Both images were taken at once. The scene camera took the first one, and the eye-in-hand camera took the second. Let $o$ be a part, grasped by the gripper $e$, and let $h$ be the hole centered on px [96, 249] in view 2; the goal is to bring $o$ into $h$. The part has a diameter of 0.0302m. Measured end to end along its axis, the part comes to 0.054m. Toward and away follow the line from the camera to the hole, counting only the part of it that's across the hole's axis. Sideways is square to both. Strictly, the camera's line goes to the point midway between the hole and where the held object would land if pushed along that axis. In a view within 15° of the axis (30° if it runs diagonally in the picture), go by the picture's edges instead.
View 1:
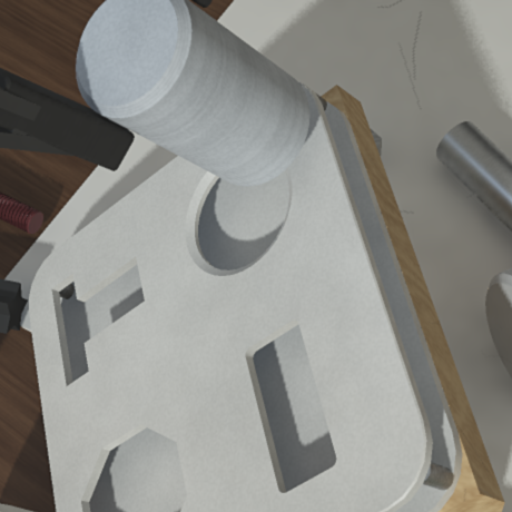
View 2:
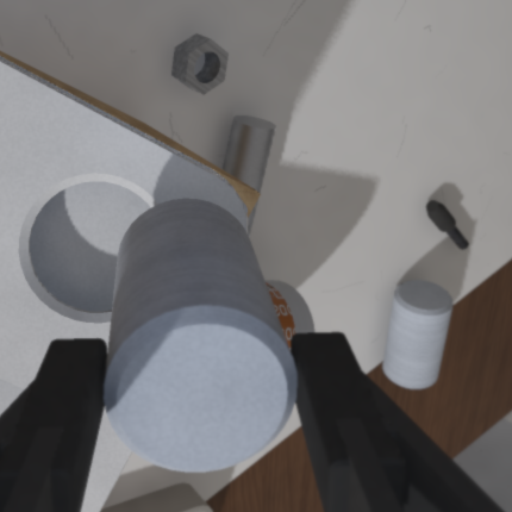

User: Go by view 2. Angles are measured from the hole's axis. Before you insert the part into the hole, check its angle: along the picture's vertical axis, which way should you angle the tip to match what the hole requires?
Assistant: Down
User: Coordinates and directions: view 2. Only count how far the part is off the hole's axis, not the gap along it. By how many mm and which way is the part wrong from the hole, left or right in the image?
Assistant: 20.3 mm right
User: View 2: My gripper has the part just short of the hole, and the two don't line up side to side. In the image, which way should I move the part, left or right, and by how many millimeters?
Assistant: Left, 20.3 mm
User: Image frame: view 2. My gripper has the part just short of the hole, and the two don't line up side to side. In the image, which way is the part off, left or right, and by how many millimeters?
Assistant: Right, 20.3 mm
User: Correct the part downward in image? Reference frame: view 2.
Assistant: No
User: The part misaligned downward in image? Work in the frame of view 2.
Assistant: Yes
